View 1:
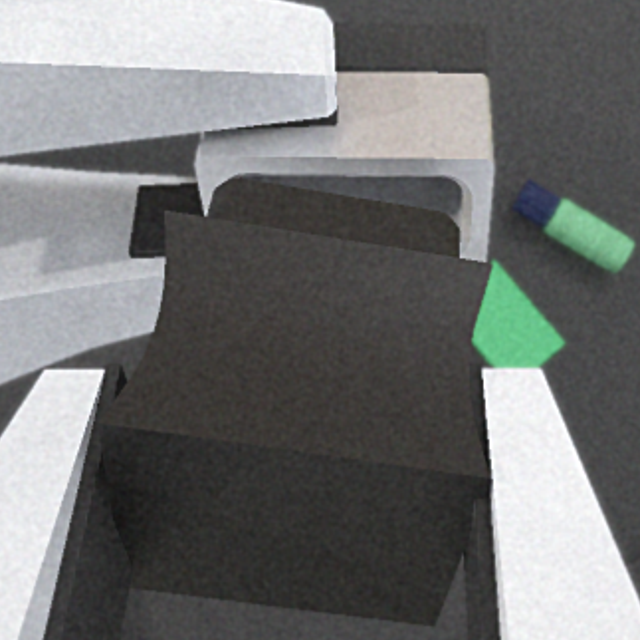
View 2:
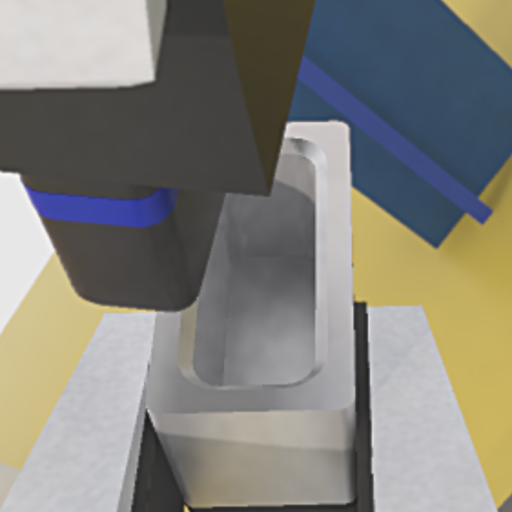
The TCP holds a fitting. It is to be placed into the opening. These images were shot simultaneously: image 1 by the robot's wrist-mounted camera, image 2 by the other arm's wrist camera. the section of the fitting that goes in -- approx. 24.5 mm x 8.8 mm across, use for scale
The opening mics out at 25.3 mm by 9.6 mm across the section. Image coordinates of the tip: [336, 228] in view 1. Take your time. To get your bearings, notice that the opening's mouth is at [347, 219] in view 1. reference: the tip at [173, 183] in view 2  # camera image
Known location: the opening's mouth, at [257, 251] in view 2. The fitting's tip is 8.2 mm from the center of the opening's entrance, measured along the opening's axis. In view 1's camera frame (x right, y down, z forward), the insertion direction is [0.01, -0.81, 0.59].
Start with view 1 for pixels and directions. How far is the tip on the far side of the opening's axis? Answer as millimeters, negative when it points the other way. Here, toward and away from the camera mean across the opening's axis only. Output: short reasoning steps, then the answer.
View 1: tip at [336, 228], opening at [347, 219]
View 2: tip at [173, 183], opening at [257, 251]
Let g be the gap along the axis, d the offset away from view 1's camera, and s the offset to the right in view 1
s ≈ -1.1 mm
In view 1 it looks 1.0 mm out along the axis: 0.63 g + 0.78 d + 0.01 s = 1.0
In view 2 it looks 5.9 mm out along the axis: 0.68 g - 0.2 d + 0.71 s = 5.9
Solving: g = 8.2 mm, d = -5.4 mm
So: -5.4
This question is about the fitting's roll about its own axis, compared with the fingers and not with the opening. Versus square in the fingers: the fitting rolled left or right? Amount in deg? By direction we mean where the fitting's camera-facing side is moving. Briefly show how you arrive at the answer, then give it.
Across its tip, its midline runs from [220, 209] to [450, 247]
Square in the fingers, that would run from [222, 223] to [451, 233]
So it's rolled about 8° right
So: 8 degrees right
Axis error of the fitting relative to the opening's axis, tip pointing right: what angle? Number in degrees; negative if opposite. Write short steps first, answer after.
Tip at [336, 228]
30 mm back along its center line: [300, 465]
If it were straight, that would be at [317, 465]
The difference has a component of 16.8 px left
At about 12.13 px/mm, that's 16.8 / 12.13 = 1.4 mm
Its tail end leans asin(1.4 / 30) = 3° that way, so its tip points right
So: +3
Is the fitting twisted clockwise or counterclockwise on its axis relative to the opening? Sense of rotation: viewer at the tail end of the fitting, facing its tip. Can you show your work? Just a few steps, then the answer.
Across its tip, its midline runs from [220, 209] to [450, 247]
Matched to the opening, that would run from [222, 223] to [451, 233]
So it's rolled about 9° clockwise
So: clockwise
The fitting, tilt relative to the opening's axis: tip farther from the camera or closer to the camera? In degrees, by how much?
0 degrees
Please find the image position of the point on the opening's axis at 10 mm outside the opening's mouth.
[342, 281]
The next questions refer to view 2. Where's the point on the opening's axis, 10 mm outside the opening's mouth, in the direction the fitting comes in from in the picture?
[242, 159]
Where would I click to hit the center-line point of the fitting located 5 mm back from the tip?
[159, 132]
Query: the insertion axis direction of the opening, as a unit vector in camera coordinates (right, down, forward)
[0.01, 0.52, 0.85]
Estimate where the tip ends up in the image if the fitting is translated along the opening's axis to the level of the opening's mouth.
[191, 257]
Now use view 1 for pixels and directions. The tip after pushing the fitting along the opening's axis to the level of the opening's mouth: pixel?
[340, 177]
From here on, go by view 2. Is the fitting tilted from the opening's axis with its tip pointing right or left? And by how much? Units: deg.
1 degree right
